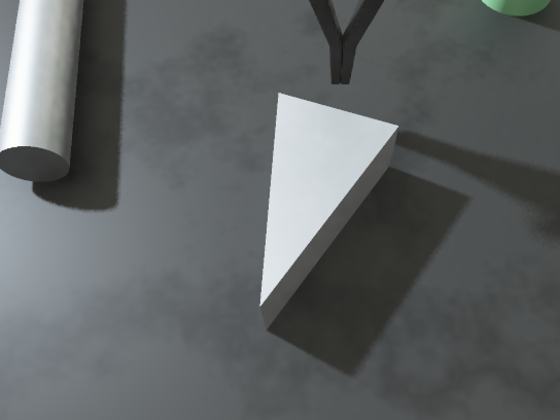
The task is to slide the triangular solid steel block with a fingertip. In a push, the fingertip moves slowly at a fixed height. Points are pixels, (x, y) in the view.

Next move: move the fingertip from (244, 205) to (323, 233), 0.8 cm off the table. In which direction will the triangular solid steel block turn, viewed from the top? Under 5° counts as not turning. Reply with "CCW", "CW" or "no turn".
CCW
